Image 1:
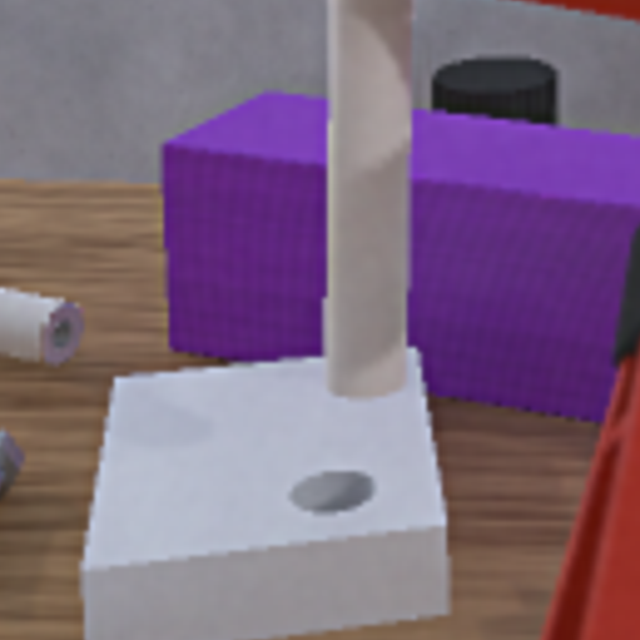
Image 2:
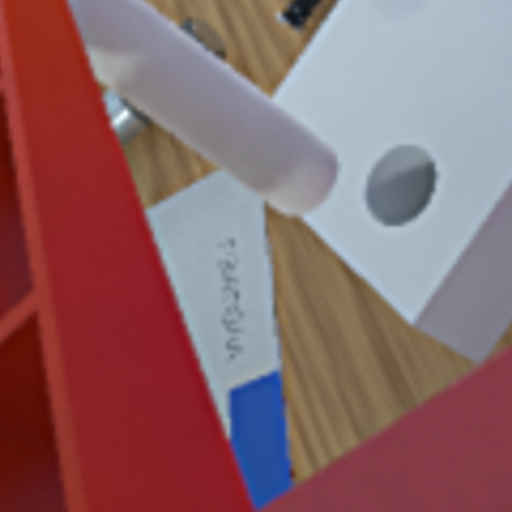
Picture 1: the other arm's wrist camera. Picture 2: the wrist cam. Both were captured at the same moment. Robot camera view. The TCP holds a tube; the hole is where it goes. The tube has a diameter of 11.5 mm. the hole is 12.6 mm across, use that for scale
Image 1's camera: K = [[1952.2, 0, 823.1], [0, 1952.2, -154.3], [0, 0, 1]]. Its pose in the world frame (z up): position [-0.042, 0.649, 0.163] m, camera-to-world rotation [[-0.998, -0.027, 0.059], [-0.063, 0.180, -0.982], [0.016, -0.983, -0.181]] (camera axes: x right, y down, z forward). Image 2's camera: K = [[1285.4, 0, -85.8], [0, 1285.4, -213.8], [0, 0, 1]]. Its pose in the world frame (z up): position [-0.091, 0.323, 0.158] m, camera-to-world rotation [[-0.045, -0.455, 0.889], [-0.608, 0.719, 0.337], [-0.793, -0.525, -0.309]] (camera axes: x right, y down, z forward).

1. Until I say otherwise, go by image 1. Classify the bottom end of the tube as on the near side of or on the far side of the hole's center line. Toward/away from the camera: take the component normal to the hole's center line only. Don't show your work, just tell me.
near side
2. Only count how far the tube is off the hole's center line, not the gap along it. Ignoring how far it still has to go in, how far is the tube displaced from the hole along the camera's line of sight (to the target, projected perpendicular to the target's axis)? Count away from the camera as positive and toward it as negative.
-6 mm
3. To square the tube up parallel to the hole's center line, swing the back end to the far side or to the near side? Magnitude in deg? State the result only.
4° to the near side
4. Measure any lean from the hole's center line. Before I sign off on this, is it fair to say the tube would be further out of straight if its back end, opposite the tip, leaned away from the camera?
Yes
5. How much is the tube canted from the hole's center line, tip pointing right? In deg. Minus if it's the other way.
-2
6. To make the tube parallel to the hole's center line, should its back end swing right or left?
left
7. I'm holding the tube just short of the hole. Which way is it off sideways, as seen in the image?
Right.
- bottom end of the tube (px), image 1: (365, 383)
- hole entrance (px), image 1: (333, 491)
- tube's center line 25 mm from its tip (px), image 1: (368, 215)
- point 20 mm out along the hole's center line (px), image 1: (329, 365)
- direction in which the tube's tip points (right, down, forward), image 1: [-0.04, 0.99, 0.10]
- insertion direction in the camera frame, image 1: [-0.02, 0.98, 0.18]
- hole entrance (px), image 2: (399, 184)
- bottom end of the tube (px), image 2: (302, 176)
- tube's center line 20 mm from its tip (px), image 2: (207, 104)
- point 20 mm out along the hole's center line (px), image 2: (303, 123)
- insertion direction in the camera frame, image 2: [0.79, 0.53, 0.31]
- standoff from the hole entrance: 19 mm
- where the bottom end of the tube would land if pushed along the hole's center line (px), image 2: (397, 234)
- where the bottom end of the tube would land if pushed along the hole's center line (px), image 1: (369, 506)
